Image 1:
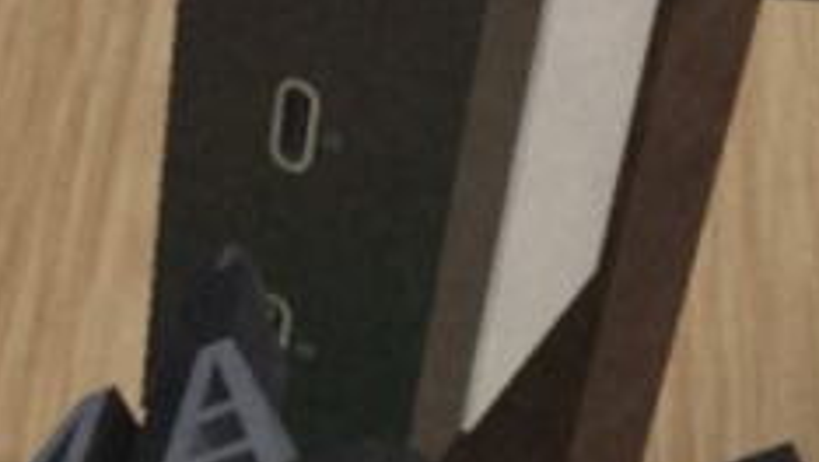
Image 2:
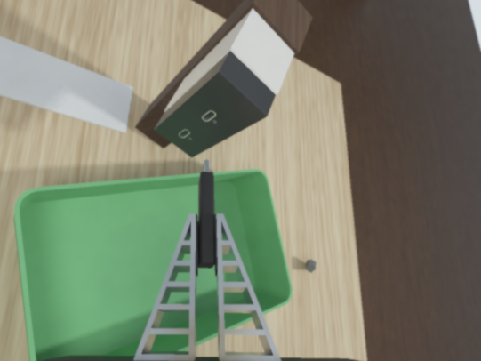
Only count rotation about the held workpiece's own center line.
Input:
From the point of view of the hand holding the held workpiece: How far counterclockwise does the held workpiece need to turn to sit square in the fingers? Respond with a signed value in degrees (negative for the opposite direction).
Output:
6.4
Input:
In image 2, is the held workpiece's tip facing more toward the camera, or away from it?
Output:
away
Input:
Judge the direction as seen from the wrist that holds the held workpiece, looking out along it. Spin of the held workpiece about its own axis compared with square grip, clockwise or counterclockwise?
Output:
clockwise
